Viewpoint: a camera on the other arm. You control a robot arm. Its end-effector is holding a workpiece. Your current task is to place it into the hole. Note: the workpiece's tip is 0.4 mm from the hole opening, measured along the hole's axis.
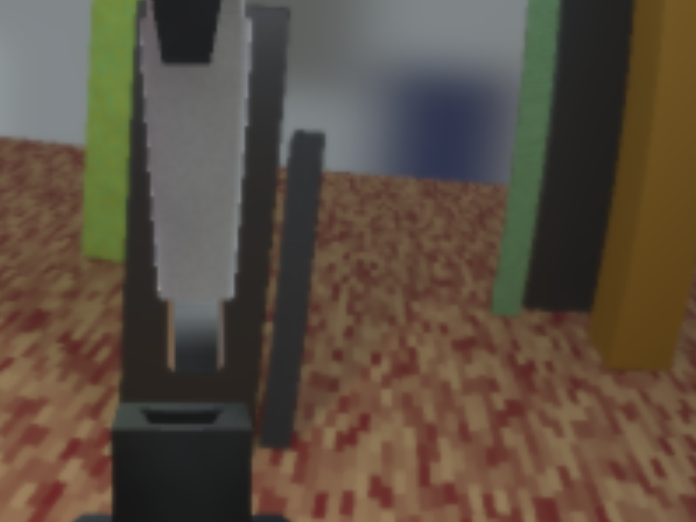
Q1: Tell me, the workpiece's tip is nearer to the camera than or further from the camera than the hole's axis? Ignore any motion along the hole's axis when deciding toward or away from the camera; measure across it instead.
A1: further
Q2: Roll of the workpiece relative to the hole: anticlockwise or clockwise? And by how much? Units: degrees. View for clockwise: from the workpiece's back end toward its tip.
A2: Unclear from this view: somewhere between 4 degrees clockwise and 25 degrees anticlockwise. A closer look or another angle would help.
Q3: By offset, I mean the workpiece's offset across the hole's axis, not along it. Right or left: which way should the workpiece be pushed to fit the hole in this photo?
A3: It should be pushed to the left.
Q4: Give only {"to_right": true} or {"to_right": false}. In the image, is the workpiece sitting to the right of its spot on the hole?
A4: {"to_right": true}
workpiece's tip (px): [196, 369]
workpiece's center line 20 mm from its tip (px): [196, 179]
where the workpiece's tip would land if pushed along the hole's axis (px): [196, 373]
